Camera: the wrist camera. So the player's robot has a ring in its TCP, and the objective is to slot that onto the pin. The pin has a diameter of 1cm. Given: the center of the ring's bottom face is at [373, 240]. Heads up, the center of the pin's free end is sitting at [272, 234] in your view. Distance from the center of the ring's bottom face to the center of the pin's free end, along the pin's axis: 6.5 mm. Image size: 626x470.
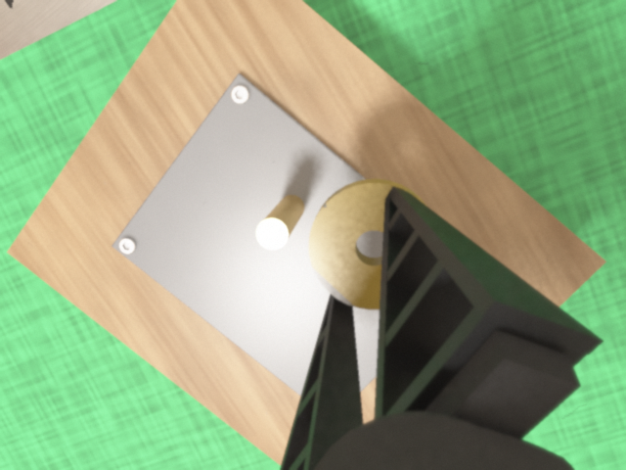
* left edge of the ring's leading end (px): [311, 239]
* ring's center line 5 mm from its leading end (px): [373, 245]
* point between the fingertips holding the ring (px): [367, 245]
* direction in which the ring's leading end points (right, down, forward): [0.10, -0.24, 0.96]
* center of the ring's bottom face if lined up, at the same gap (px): [268, 239]
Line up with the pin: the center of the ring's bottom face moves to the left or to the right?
left
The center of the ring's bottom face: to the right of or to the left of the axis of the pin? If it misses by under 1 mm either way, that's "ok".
right
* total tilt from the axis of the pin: 0.3°
